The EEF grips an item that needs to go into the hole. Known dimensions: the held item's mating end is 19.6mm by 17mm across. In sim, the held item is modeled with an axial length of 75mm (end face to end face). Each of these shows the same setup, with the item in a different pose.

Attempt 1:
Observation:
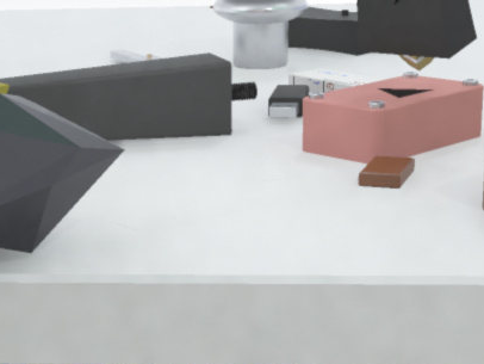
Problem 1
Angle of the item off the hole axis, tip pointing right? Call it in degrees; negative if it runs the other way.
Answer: 9
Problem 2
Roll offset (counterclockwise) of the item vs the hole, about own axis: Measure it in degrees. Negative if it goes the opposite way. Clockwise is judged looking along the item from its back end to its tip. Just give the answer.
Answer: 3
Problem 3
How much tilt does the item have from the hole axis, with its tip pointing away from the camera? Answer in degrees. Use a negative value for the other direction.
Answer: 13
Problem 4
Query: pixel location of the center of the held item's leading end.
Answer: (419, 66)
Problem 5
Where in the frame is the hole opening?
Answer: (403, 91)

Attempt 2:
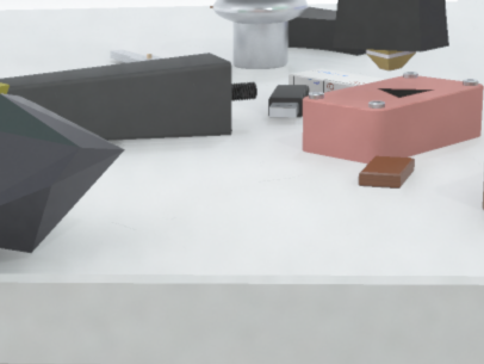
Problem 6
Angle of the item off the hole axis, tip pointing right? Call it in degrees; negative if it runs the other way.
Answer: 2
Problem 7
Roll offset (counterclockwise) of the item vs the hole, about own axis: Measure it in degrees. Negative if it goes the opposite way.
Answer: 3
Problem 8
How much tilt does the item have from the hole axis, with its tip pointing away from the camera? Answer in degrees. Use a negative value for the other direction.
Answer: -2
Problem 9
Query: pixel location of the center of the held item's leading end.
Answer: (390, 69)
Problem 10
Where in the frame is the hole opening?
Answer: (403, 91)

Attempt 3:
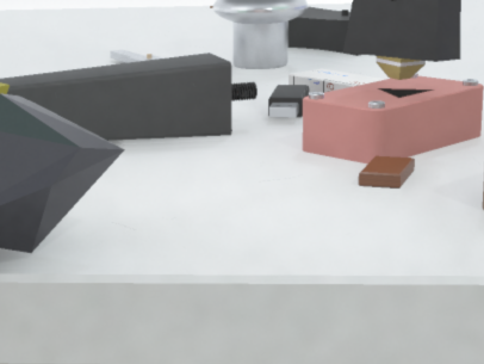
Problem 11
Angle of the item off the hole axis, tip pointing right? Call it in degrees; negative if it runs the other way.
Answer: -3
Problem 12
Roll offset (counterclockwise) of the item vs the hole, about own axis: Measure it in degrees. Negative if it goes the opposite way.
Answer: 7
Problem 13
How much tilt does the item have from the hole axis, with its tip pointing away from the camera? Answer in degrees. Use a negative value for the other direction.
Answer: -4
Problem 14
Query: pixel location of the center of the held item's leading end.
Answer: (399, 78)
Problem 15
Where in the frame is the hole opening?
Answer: (403, 91)

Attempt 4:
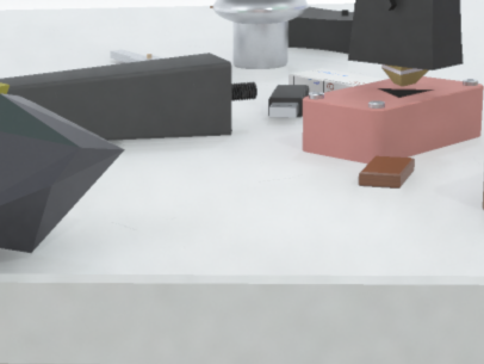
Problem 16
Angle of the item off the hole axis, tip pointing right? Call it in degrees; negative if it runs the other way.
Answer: 0
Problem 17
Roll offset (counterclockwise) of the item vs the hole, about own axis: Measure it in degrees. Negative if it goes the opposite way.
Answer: 0
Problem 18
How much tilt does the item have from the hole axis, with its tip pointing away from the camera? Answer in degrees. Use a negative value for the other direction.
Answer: 0
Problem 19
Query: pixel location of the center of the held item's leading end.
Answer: (403, 84)
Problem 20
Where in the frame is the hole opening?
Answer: (403, 91)

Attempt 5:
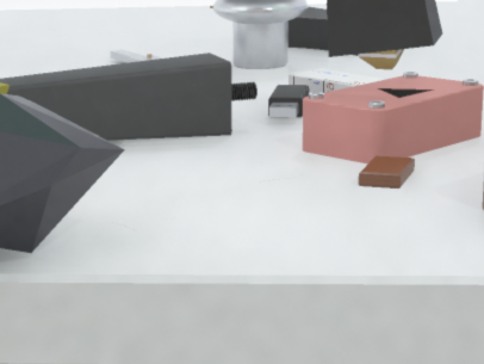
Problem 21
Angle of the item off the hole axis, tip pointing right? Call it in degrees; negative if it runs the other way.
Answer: 9
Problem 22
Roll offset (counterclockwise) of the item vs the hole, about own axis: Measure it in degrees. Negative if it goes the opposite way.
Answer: 26
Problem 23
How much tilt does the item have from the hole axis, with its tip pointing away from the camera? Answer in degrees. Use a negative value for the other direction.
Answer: 4
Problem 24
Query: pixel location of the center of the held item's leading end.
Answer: (388, 67)
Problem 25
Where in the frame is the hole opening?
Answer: (403, 91)

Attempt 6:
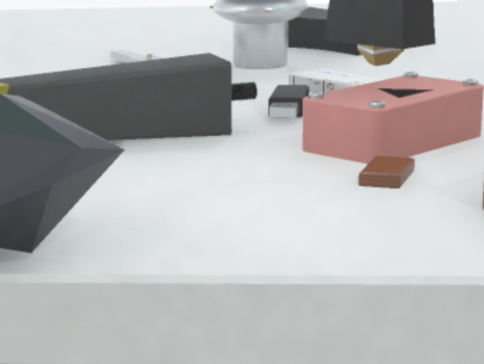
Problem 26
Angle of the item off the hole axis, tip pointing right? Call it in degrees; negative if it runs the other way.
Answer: 0
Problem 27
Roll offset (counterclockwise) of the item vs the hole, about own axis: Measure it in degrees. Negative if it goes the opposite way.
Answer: -3
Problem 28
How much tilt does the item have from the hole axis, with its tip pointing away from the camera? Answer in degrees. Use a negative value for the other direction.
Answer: -1
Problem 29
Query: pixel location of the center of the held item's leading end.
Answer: (377, 64)
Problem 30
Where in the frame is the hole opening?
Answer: (403, 91)

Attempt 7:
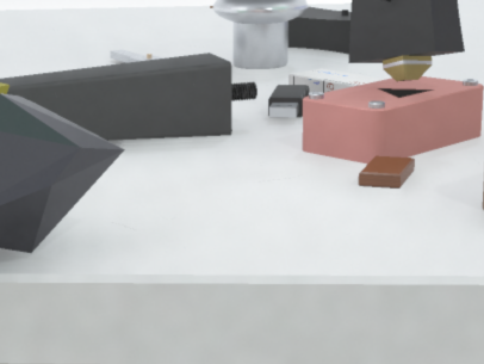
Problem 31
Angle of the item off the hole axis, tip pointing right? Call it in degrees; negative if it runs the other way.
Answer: 5
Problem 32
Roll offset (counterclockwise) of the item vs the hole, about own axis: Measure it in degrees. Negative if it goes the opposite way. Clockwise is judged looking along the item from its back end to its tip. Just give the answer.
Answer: 2
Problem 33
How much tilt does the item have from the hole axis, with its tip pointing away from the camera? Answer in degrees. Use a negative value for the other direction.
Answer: -13
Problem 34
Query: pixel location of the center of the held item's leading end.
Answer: (406, 80)
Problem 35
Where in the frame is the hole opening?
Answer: (403, 91)

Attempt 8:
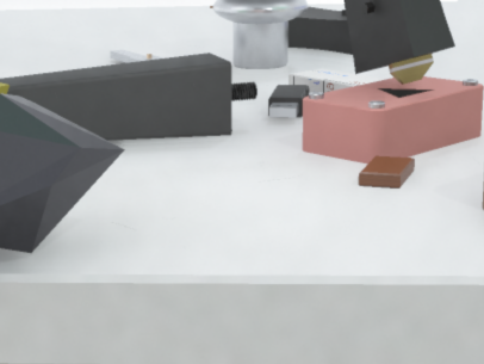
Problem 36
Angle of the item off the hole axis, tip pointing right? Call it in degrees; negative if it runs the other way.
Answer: 15
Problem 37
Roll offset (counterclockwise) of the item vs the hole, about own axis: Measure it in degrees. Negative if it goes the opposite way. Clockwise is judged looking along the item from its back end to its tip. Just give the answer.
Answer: -16
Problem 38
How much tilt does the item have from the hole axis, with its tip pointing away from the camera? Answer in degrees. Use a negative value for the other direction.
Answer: -10
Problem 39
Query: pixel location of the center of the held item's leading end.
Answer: (409, 82)
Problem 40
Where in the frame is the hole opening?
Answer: (403, 91)
